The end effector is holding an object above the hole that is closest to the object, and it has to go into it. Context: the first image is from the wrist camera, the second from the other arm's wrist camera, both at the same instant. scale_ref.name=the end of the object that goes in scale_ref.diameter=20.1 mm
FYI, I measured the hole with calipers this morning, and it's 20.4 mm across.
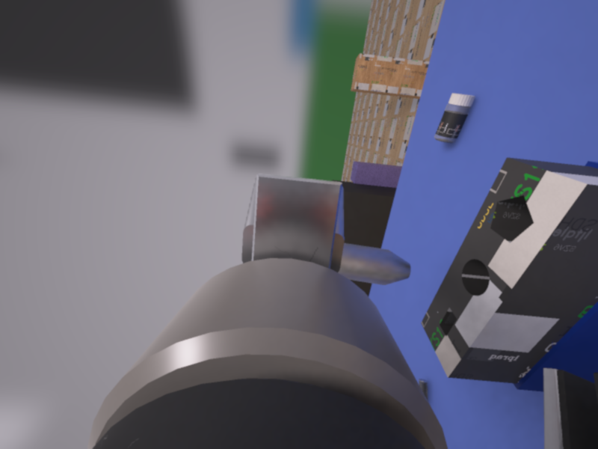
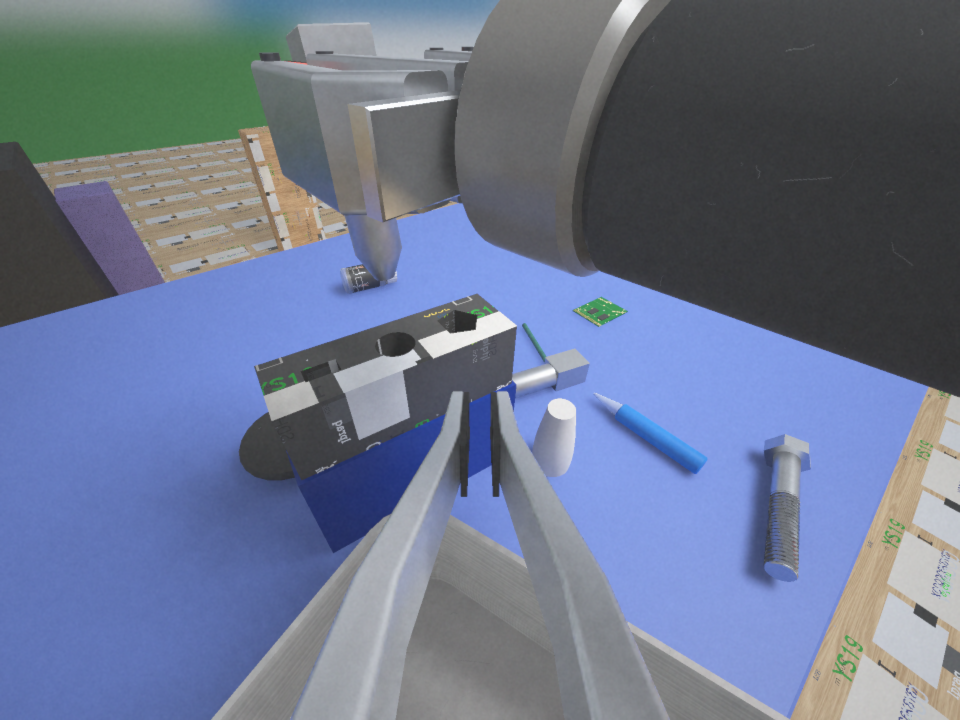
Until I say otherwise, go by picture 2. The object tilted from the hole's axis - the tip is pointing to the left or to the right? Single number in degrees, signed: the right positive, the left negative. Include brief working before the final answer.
Tip at x=384, y=276
50 mm back along its center line: x=355, y=151
If it were straight, that would be at x=365, y=153
The difference has a component of 9.7 px to the left
At about 2.78 px/mm, that's 9.7 / 2.78 = 3.5 mm
Its tail end leans asin(3.5 / 50) = 4° that way, so its tip points to the right
So: 4
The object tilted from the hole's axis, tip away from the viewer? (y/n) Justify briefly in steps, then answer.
If it were straight, the object would be seen about 62° from end-on
It's seen about 69° from end-on
Its tail end leans 69 - 62 = 7° away from the viewer, so its tip points toward the viewer
So: No
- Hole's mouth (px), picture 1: x=474, y=277
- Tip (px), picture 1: x=407, y=270
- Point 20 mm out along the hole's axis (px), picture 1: x=439, y=273
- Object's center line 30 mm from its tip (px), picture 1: x=353, y=262
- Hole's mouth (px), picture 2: x=395, y=344
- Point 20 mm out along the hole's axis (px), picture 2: x=390, y=311
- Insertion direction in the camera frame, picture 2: [-0.02, 0.76, 0.65]
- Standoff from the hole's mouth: 38.4 mm
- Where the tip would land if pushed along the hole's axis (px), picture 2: x=395, y=344
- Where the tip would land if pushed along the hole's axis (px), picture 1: x=474, y=277
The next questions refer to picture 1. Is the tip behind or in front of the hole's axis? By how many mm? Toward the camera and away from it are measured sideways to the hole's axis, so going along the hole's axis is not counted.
In front, 0.1 mm
